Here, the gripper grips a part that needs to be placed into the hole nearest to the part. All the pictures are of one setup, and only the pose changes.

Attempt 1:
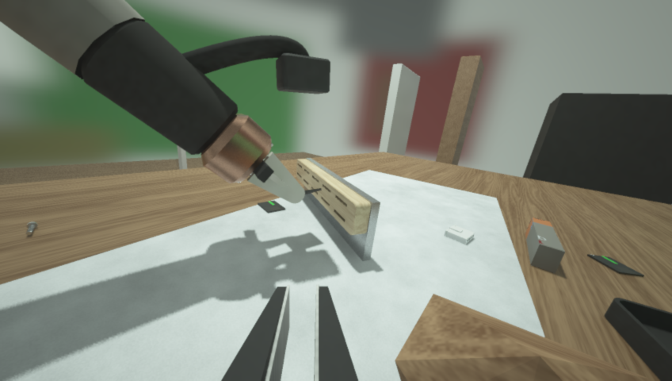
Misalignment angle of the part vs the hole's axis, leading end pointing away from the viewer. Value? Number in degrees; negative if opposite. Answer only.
14

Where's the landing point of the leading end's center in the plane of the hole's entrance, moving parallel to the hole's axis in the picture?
[327, 190]

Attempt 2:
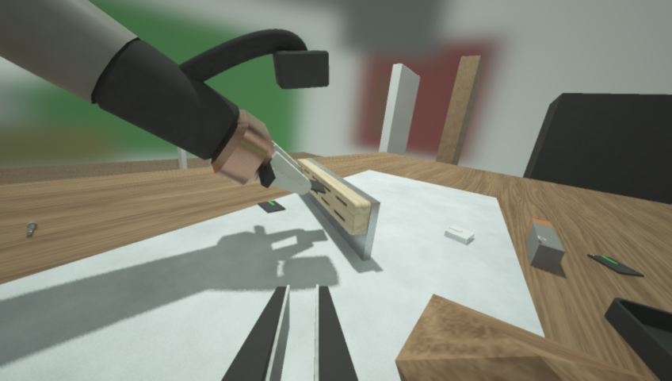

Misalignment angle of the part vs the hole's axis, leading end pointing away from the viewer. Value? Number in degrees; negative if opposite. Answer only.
0

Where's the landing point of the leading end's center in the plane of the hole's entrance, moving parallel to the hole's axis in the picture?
[326, 188]
